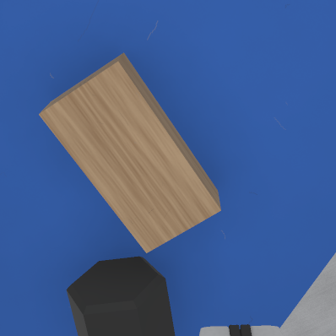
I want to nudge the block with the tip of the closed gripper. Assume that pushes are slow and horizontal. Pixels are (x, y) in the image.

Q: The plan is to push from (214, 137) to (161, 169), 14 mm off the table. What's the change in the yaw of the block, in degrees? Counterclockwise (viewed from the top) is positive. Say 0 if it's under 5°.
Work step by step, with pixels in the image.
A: In the image, it goes mostly left.
The center of mass is at (135, 155).
The push's line passes below the center of mass.
Pushing left, below the center of mass, turns it clockwise.
Answer: -23
